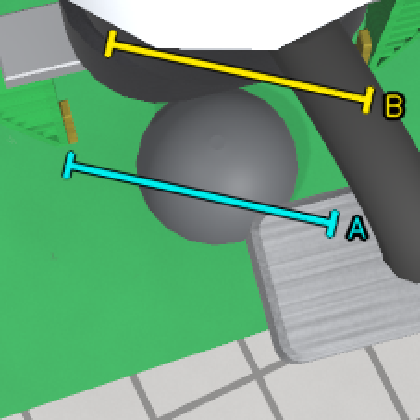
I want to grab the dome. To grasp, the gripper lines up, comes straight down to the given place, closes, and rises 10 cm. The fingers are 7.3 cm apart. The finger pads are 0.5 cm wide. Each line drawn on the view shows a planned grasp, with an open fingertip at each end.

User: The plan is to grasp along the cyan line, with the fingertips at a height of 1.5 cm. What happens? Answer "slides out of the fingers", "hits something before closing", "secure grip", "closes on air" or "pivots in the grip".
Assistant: slides out of the fingers
